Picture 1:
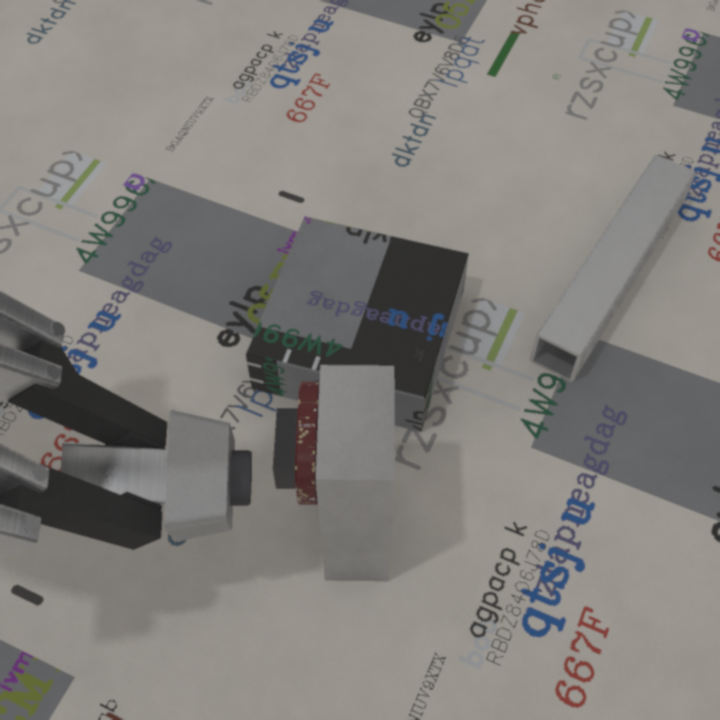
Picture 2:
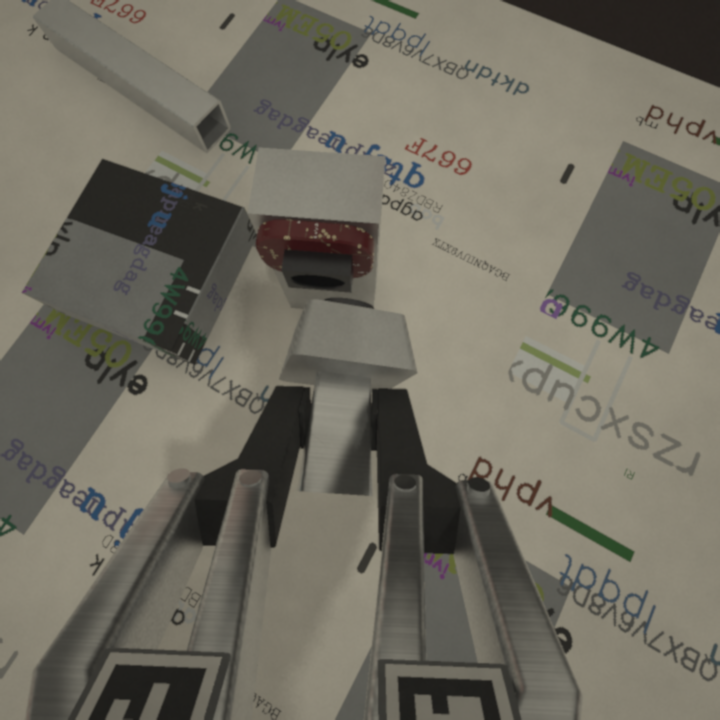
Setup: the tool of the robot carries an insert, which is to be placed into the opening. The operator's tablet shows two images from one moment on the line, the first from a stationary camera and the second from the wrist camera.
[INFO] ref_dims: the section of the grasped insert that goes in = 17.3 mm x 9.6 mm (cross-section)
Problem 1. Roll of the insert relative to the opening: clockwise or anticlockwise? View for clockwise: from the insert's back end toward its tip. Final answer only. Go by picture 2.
clockwise

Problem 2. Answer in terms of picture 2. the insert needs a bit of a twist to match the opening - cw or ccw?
ccw

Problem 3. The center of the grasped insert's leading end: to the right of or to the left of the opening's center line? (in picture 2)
right

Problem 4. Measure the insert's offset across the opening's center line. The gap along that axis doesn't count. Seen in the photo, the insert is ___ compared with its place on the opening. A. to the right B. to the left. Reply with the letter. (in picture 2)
A

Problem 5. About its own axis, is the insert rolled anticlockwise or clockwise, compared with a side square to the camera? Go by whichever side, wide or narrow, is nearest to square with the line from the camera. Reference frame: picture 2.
clockwise

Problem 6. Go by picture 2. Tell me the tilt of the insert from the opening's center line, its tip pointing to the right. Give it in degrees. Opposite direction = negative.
-2

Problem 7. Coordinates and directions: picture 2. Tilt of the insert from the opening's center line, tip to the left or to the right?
left

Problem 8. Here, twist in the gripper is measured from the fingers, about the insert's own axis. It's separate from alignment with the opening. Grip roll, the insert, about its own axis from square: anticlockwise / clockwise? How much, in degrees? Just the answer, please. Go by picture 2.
16° clockwise

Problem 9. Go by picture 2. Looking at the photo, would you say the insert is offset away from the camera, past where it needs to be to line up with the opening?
No

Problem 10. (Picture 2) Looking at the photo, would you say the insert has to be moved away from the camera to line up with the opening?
Yes

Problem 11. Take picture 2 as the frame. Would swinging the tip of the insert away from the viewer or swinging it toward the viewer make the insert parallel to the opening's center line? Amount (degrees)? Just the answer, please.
3° toward

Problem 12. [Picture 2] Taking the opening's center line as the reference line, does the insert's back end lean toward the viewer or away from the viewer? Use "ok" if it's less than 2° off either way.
toward
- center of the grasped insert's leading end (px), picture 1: (251, 477)
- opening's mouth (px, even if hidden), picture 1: (276, 448)
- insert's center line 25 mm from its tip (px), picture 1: (169, 477)
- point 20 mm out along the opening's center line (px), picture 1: (213, 447)
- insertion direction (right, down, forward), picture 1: [1.00, 0.01, -0.01]
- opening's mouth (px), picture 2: (317, 282)
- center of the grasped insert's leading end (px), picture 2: (348, 304)
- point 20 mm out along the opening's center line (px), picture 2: (310, 341)
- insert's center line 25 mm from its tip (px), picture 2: (343, 380)
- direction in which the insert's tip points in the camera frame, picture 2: [0.07, -0.95, 0.29]
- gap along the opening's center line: 7.1 mm
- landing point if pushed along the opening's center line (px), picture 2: (351, 283)
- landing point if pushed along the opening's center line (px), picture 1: (273, 478)
